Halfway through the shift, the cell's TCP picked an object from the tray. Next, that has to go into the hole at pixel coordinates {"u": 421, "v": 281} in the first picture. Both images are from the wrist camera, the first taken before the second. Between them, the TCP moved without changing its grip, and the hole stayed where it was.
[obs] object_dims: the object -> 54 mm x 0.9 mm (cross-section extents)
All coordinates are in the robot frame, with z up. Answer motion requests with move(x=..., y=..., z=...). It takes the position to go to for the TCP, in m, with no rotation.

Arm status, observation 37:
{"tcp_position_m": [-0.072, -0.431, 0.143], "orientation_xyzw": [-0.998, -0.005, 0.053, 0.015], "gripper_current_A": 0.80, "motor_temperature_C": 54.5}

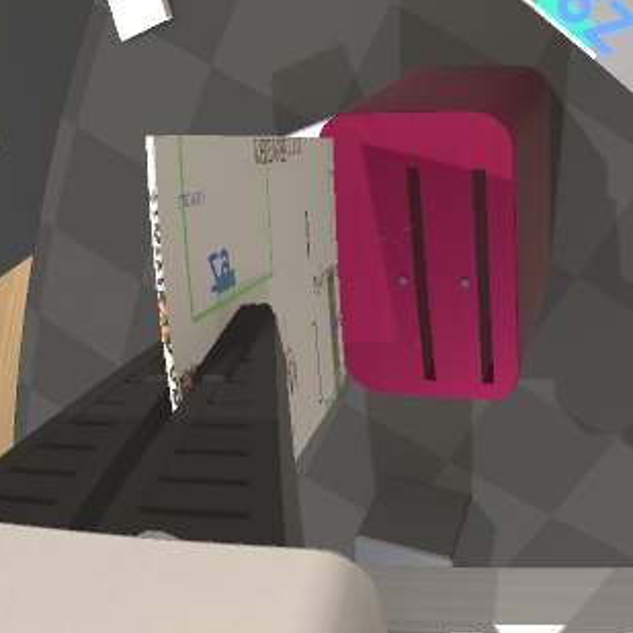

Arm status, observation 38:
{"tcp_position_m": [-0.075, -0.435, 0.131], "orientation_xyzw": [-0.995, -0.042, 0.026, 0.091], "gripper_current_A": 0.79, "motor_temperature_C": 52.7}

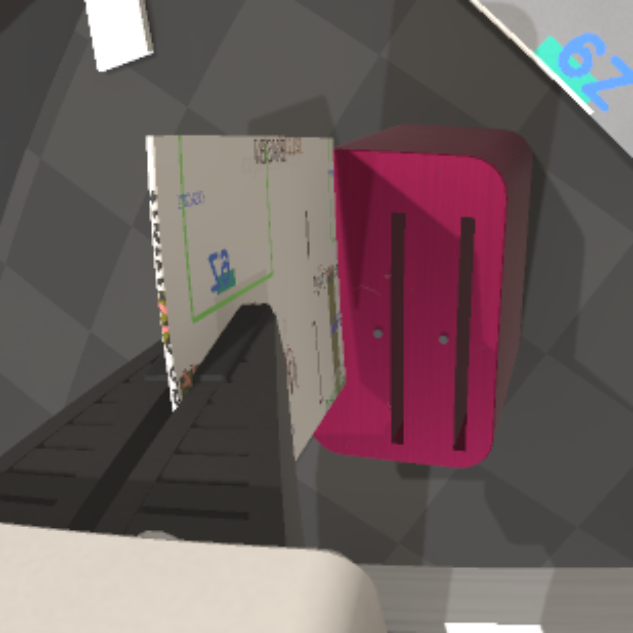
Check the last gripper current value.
0.79 A
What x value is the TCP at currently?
-0.075
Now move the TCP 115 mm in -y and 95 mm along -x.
move(x=-0.170, y=-0.550, z=0.131)
